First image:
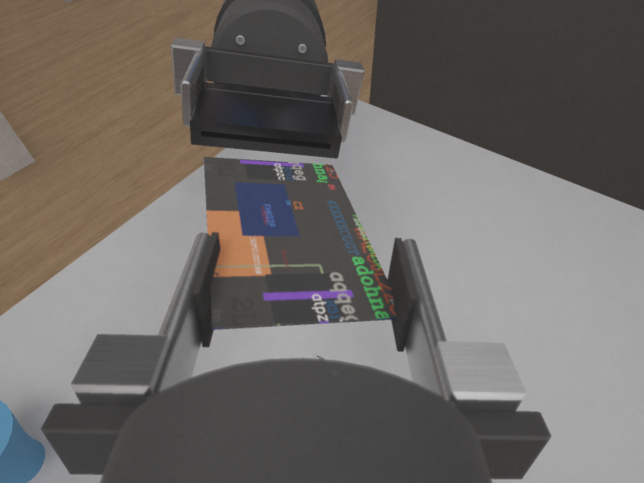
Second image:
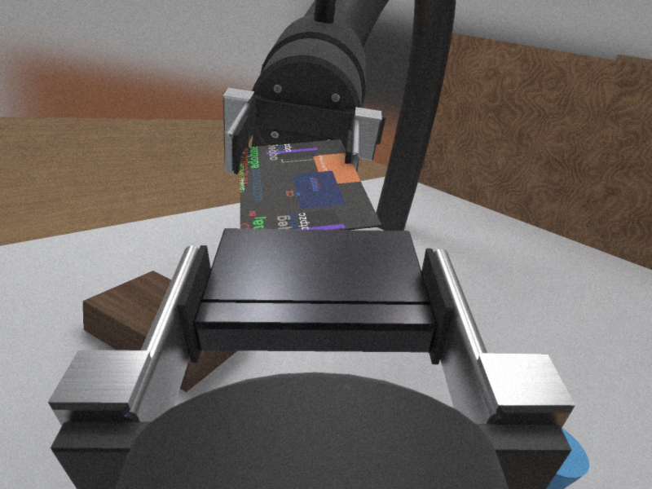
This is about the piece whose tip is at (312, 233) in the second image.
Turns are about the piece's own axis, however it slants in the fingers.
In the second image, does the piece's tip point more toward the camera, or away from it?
toward
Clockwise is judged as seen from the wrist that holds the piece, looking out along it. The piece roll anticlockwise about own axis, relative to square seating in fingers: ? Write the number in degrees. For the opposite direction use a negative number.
-9
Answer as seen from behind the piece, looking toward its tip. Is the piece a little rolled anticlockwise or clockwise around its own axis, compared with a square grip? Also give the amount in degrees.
9° clockwise
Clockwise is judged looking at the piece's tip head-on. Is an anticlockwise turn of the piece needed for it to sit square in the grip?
no
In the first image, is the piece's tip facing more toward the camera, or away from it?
away
